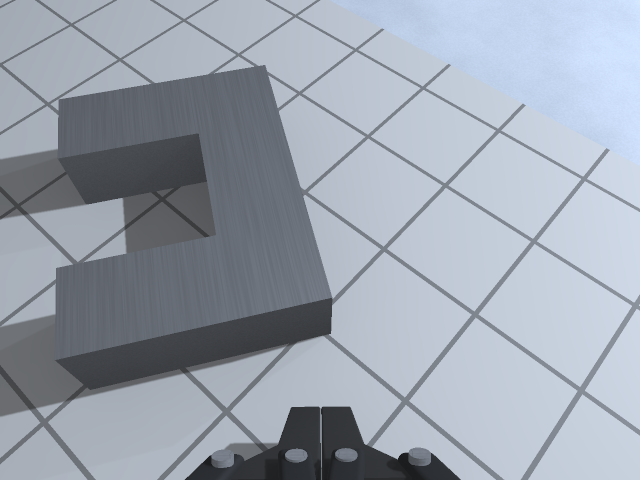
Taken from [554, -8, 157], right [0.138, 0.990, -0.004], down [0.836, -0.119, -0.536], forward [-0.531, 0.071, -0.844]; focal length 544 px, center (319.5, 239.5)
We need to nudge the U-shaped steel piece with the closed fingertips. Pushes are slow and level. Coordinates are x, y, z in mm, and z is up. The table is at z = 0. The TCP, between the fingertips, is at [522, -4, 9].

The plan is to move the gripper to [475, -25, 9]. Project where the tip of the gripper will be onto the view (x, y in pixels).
[232, 291]

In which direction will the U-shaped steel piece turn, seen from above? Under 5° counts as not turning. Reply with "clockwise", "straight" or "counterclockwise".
straight
